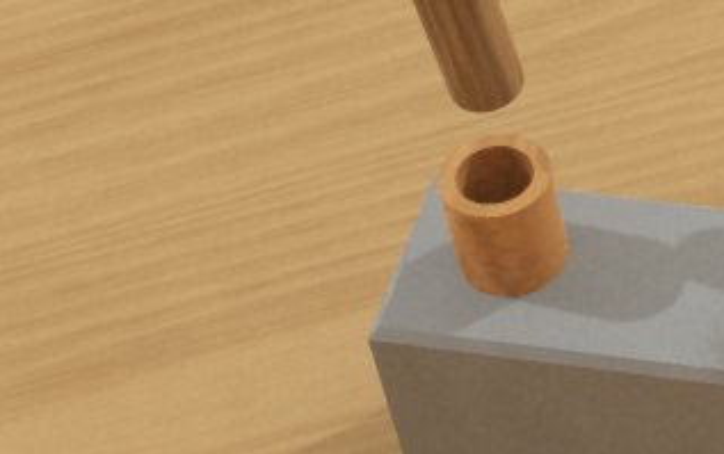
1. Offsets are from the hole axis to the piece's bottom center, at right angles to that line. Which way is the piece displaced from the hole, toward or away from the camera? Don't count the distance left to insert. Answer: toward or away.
away

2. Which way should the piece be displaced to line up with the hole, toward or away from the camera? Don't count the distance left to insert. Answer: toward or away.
toward

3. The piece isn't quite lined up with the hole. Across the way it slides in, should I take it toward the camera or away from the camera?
toward

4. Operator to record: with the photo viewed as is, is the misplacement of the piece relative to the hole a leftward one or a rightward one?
Rightward

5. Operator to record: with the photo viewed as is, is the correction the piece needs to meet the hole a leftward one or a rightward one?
Leftward

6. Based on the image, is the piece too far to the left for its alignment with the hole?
No

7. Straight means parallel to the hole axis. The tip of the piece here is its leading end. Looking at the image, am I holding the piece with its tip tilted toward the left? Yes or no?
No

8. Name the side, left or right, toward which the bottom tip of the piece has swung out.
right

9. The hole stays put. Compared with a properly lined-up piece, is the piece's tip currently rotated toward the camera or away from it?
The tip is rotated 5.1° away from the camera.
